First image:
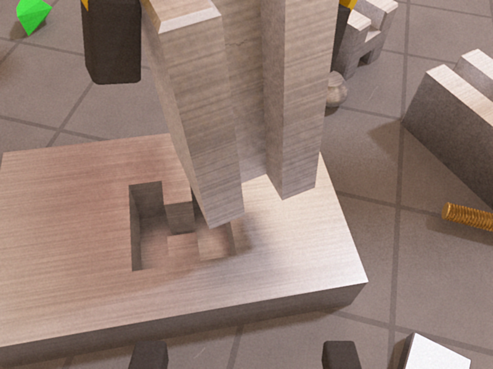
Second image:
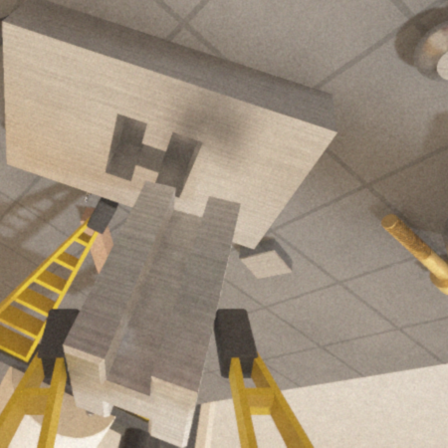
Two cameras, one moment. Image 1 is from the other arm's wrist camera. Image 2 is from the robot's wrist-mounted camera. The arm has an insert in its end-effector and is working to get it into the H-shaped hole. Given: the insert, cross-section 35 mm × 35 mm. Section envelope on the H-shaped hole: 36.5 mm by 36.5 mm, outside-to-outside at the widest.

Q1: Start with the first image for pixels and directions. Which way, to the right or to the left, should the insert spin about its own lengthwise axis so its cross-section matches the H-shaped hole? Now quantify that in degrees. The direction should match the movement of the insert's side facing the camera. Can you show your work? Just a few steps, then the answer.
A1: Across its tip, its midline runs from (194, 186) to (286, 152)
Matched to the H-shaped hole, that would run from (192, 178) to (290, 160)
So it's rolled about 12° to the right
=> Left, 12°
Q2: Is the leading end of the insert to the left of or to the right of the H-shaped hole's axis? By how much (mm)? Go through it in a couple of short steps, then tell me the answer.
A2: Tip at (241, 169), H-shaped hole at (179, 218)
Gap along the axis ≈ 26.2 mm
Pushed straight in, it lands at (239, 210)
Its miss has a component of 60.2 px to the right
Scale that way ≈ 2.67 px/mm
Offset = 60.2 / 2.67 = 22.5 mm
=> Right, 22.5 mm
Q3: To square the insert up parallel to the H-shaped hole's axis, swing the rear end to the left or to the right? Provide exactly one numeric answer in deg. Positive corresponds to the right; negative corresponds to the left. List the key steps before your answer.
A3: Tip at (241, 169)
50 mm back along its center line: (226, 35)
If it were straight, that would be at (247, 39)
The difference has a component of 19.9 px to the left
At about 4.34 px/mm, that's 19.9 / 4.34 = 4.6 mm
Its rear end leans asin(4.6 / 50) = 5° that way, so its tip points to the right
=> 5
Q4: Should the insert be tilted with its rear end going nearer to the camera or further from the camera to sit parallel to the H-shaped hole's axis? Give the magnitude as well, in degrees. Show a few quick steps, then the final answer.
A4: If it were straight, the insert would be seen about 36° from end-on
It's seen about 38° from end-on
Its rear end leans 38 - 36 = 2° further from the camera, so its tip points nearer to the camera
=> Nearer, 2°
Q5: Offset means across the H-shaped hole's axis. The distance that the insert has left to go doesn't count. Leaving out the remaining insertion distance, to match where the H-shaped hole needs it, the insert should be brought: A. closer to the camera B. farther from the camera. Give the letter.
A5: A
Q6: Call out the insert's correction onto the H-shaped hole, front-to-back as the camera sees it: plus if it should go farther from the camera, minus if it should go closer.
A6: -1.4 mm
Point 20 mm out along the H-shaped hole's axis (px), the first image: (174, 188)
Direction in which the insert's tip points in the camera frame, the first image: [0.06, 0.59, 0.81]
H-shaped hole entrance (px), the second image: (150, 158)
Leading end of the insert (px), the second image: (189, 222)
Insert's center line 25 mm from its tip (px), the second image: (171, 274)
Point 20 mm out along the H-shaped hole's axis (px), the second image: (138, 191)
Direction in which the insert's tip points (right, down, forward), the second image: [0.32, -0.58, 0.75]
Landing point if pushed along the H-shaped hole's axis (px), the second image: (199, 175)
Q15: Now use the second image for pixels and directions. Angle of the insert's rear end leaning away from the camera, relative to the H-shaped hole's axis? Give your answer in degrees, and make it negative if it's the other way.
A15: -3
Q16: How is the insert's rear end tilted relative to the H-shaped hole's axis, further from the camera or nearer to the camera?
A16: Nearer
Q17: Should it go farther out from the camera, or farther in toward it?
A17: Farther in toward the camera, 1.5 mm.
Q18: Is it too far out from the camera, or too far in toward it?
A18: Too far out from the camera, 1.5 mm.
